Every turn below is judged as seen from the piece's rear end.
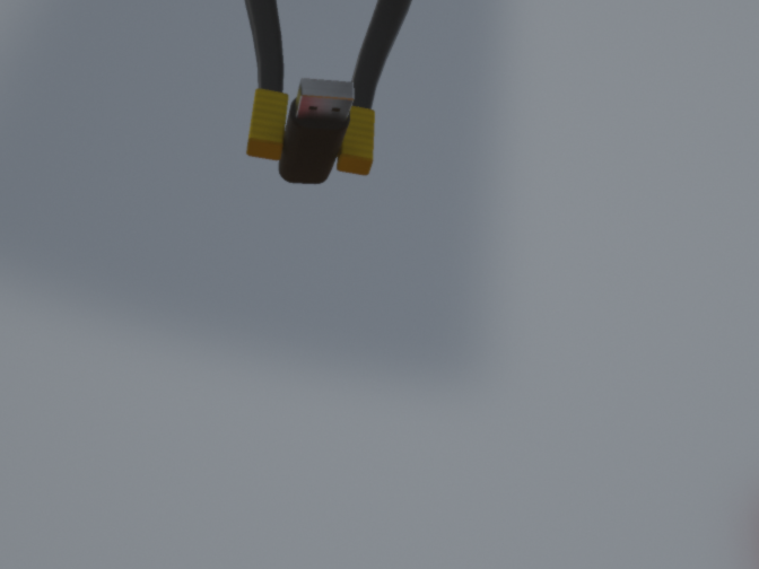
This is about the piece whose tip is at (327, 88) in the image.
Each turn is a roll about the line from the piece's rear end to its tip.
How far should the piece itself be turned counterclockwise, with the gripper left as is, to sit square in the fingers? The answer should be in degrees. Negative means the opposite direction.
7
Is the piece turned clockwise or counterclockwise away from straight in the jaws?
Clockwise
